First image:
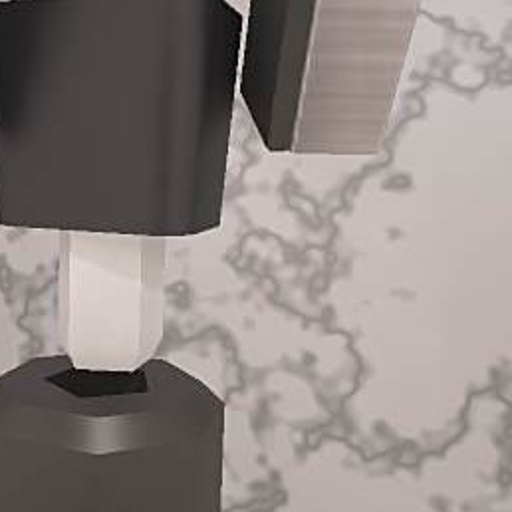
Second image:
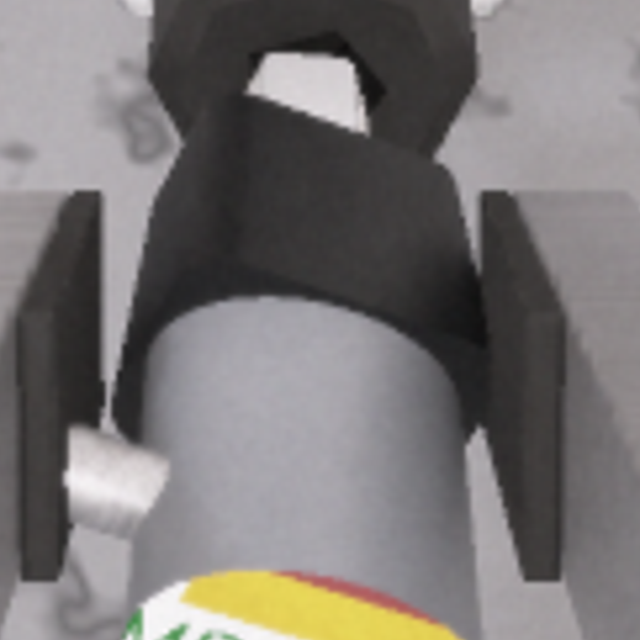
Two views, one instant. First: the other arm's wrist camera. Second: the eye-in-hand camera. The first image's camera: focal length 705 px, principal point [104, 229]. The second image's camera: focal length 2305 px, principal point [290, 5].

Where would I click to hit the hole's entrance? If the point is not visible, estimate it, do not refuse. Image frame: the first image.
[99, 379]

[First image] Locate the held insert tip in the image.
[107, 359]

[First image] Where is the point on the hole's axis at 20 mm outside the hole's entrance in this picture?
[103, 193]

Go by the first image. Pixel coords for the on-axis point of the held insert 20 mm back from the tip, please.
[111, 167]

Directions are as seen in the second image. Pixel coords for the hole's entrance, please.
[312, 91]

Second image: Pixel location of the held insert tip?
[302, 95]

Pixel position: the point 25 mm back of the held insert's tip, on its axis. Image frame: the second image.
[304, 297]

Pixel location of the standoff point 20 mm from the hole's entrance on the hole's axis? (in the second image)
[314, 245]

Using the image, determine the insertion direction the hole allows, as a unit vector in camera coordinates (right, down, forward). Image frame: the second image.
[0.00, -0.53, 0.85]

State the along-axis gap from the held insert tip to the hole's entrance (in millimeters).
2.7 mm

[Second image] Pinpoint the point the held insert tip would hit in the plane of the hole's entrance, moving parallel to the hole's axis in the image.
[302, 76]

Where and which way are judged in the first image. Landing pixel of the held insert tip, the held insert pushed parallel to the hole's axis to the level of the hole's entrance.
[107, 384]

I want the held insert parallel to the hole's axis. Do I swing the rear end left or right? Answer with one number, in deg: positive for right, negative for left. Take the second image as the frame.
0

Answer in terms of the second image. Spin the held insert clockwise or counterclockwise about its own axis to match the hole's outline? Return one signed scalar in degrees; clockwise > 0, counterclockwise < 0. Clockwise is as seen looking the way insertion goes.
-24

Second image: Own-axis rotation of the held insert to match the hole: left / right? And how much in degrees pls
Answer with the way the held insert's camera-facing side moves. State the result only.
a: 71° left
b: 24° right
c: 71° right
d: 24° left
d

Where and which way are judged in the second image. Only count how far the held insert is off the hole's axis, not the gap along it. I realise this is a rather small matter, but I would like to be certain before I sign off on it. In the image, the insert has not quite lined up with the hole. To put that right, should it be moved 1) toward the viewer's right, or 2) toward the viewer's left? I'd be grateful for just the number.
1

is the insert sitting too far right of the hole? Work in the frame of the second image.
no

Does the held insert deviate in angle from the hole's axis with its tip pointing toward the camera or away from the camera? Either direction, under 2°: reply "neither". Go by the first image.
neither

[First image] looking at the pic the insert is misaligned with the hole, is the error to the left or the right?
to the right

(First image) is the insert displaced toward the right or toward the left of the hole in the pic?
toward the right
